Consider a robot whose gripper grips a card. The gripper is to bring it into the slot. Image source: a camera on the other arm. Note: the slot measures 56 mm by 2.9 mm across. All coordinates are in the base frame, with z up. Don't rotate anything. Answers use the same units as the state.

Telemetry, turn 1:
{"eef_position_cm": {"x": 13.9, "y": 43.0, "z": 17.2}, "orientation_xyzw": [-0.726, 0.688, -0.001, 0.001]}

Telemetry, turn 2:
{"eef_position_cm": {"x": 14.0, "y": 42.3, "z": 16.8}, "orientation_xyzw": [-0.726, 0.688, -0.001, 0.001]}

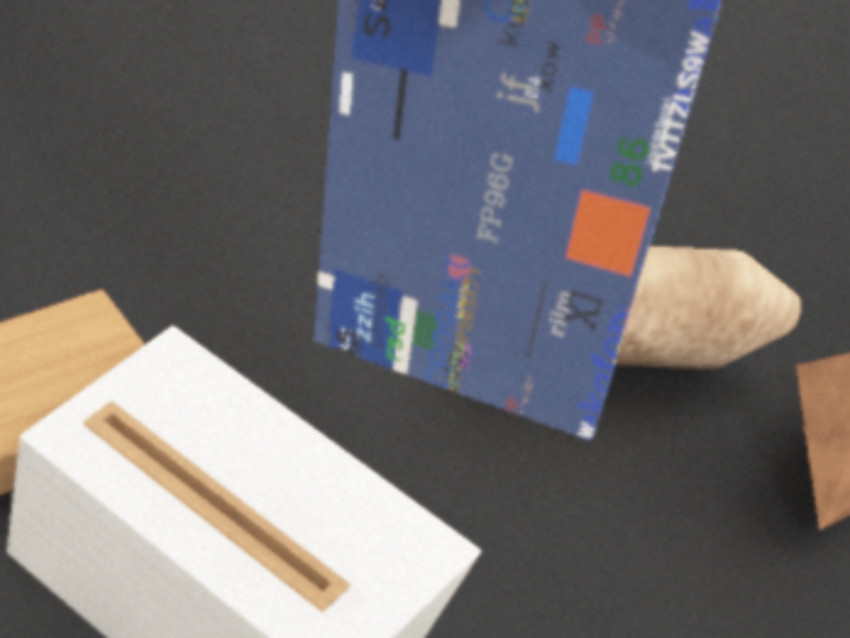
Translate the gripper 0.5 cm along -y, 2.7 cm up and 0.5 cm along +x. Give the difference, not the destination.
{"x": 0.5, "y": -0.5, "z": 2.7}
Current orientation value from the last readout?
[-0.726, 0.688, -0.001, 0.001]
